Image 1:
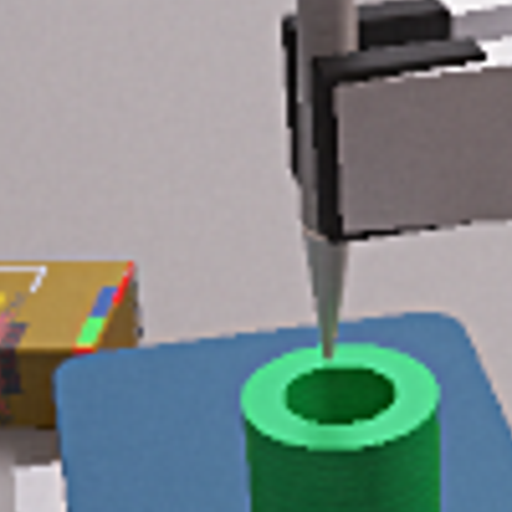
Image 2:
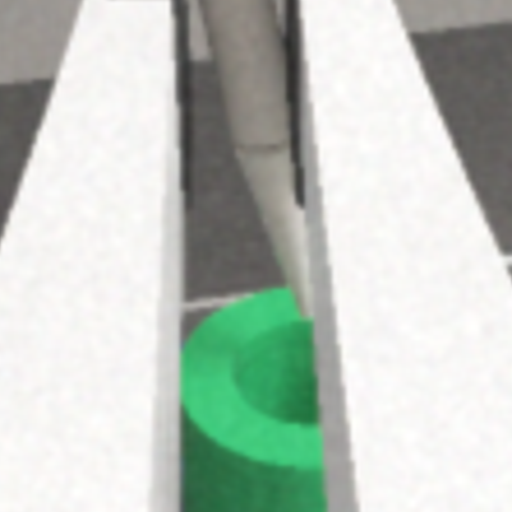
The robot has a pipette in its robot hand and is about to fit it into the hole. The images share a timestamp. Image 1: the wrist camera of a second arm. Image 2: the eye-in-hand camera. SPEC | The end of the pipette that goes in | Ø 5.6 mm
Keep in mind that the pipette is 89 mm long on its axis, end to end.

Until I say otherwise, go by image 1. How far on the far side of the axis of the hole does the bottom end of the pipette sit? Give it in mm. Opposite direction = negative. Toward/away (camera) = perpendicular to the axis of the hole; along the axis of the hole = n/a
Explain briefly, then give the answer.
Image 1: lower end at (328, 357), hole at (339, 394)
Image 2: lower end at (307, 314), hole at (308, 371)
Let g be the gap along the axis, d the offset away from image 1's camera, and s the offset to the right in image 1
s ≈ -1.0 mm
In image 1 it looks 4.3 mm out along the axis: 0.85 g + 0.53 d = 4.3
In image 2 it looks 0.0 mm across the axis (right is positive): 0.99 d - 0.16 s = 0.0
Solving: g = 5.2 mm, d = -0.2 mm
Answer: -0.2

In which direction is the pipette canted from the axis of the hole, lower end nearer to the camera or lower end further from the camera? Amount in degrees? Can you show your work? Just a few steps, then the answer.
If it were straight, the pipette would be seen about 59° from end-on
It's seen about 50° from end-on
Its top leans 59 - 50 = 9° nearer to the camera, so its lower end points further from the camera
Answer: further, 9°

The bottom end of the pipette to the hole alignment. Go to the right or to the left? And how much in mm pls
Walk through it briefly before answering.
Lower end at (328, 357), hole at (339, 394)
Gap along the axis ≈ 5.1 mm
Pushed straight in, it lands at (330, 395)
Its miss has a component of 9.0 px to the left
Scale that way ≈ 8.79 px/mm
Offset = 9.0 / 8.79 = 1.0 mm
Answer: right, 1.0 mm
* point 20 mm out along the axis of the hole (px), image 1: (331, 238)
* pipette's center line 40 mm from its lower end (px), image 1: (326, 53)
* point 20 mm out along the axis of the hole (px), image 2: (306, 175)
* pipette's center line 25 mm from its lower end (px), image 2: (251, 65)
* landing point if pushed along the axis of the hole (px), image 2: (307, 362)
